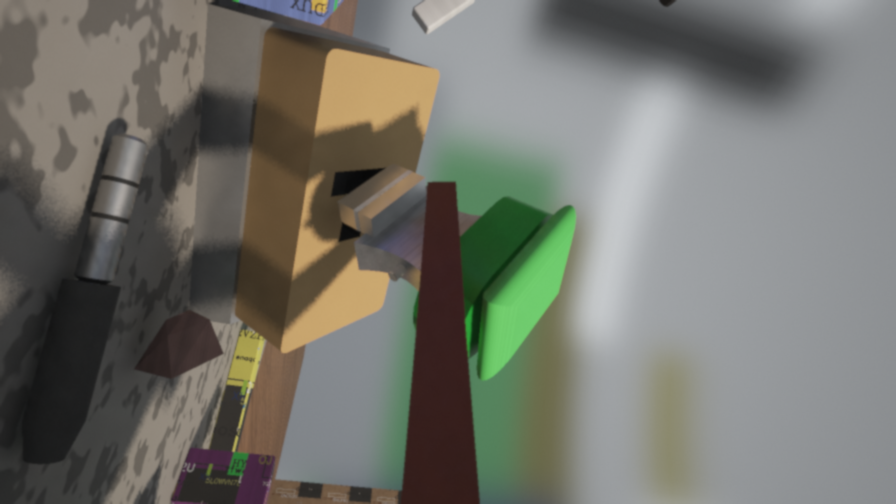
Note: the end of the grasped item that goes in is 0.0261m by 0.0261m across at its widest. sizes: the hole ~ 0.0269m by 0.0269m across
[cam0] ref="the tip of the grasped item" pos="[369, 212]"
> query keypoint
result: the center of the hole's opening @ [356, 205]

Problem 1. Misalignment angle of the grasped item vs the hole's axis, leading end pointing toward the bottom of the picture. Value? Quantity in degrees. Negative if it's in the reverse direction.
0.9
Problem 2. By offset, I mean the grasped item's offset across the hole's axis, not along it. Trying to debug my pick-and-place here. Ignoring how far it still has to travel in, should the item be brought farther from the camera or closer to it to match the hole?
Farther
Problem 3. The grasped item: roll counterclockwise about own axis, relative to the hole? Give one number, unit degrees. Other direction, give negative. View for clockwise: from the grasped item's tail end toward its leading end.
24.7
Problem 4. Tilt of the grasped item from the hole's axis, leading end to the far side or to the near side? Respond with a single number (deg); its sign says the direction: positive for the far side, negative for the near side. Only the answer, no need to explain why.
-0.4
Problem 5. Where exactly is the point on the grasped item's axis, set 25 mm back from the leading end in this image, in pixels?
[427, 241]
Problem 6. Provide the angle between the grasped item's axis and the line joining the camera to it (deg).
55.1 degrees
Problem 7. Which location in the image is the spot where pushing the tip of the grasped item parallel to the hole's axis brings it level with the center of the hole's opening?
[351, 203]
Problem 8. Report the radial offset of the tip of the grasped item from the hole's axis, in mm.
3.0 mm
